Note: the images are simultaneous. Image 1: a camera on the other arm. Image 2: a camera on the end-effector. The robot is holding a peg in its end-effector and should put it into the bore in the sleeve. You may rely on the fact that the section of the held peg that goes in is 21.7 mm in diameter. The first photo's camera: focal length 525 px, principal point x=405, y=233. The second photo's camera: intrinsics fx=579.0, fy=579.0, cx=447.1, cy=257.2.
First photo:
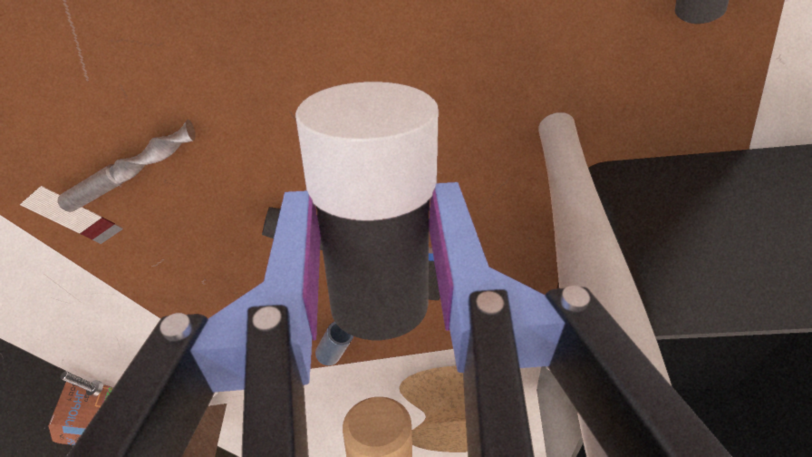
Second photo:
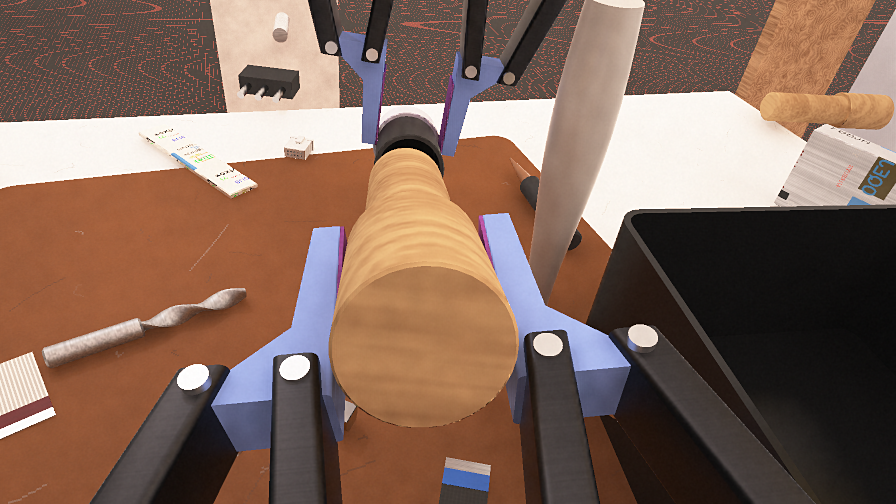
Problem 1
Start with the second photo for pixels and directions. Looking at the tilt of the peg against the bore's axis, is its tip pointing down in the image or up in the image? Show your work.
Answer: Tip at x=405, y=182
50 mm back along its center line: x=412, y=238
If it were straight, that would be at x=409, y=245
The difference has a component of 7.6 px up in the image
At about 4.22 px/mm, that's 7.6 / 4.22 = 1.8 mm
Its back end leans asin(1.8 / 50) = 2° that way, so its tip points down in the image
Answer: down
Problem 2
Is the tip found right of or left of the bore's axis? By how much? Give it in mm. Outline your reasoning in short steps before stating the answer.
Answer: Tip at x=405, y=182, bore at x=409, y=169
Gap along the axis ≈ 43.1 mm
Pushed straight in, it lands at x=403, y=150
Its miss has a component of 5.1 px left
Scale that way ≈ 2.71 px/mm
Offset = 5.1 / 2.71 = 1.9 mm
Answer: left, 1.9 mm
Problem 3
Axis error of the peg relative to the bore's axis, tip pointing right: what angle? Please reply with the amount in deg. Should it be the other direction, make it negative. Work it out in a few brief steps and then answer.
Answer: Tip at x=405, y=182
50 mm back along its center line: x=412, y=238
If it were straight, that would be at x=409, y=245
The difference has a component of 2.7 px right
At about 4.55 px/mm, that's 2.7 / 4.55 = 0.6 mm
Its back end leans asin(0.6 / 50) = 1° that way, so its tip points left
Answer: -1
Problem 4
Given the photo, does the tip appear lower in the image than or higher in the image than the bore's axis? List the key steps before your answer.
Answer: Tip at x=405, y=182, bore at x=409, y=169
Gap along the axis ≈ 43.1 mm
Pushed straight in, it lands at x=403, y=150
Its miss has a component of 19.7 px up in the image
Scale that way ≈ 2.66 px/mm
Offset = 19.7 / 2.66 = 7.4 mm
Answer: higher
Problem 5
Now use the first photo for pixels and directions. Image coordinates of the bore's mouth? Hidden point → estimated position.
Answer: x=379, y=304
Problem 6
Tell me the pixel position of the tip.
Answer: x=376, y=421
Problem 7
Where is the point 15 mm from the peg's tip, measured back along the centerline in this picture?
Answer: x=379, y=449
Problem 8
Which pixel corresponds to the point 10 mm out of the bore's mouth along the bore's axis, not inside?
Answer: x=381, y=329
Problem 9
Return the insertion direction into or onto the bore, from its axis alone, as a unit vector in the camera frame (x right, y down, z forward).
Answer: [-0.02, -0.80, -0.60]
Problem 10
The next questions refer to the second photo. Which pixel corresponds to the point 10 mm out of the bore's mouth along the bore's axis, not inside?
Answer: x=409, y=177
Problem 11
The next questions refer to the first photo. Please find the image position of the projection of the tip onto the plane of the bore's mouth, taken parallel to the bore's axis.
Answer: x=368, y=324
